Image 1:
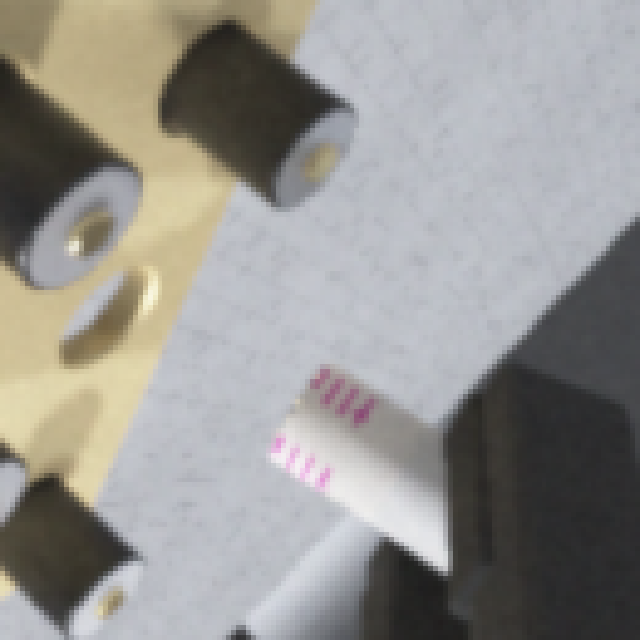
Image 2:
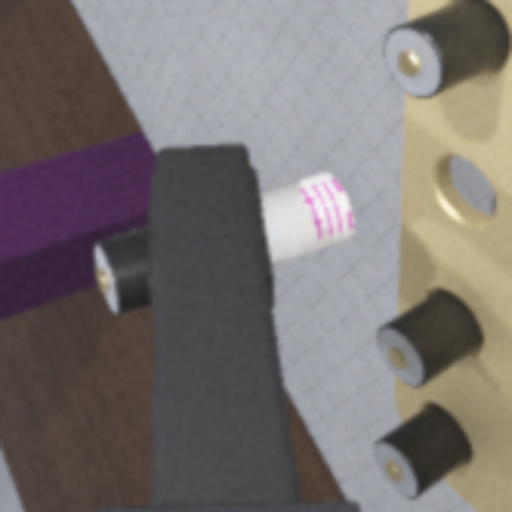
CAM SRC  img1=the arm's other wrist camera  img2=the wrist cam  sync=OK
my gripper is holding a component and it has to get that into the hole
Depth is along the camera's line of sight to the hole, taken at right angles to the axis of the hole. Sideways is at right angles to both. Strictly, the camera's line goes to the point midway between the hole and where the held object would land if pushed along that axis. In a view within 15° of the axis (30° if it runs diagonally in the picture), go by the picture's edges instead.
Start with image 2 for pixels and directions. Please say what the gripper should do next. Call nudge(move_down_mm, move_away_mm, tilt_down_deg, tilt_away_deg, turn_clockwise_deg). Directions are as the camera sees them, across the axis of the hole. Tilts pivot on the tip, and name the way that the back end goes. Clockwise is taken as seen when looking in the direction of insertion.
nudge(9.2, -7.7, 9, -8, 0)
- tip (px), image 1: (299, 407)
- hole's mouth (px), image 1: (108, 318)
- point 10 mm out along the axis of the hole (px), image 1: (163, 366)
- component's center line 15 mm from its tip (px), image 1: (398, 472)
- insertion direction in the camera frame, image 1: [-0.74, -0.57, 0.36]
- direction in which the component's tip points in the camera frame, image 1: [-0.84, -0.51, 0.17]
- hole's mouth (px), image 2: (463, 190)
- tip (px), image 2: (335, 206)
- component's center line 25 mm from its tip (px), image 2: (224, 241)
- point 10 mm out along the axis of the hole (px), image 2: (429, 209)
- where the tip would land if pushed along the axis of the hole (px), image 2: (418, 163)
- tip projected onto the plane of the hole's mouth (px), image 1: (169, 296)

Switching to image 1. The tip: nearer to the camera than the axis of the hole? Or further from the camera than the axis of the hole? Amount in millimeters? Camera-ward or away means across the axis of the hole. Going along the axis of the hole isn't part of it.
10 mm further

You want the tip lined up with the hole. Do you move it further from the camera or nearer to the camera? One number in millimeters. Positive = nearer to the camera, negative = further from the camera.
10

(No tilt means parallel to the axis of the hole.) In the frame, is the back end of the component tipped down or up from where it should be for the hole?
up
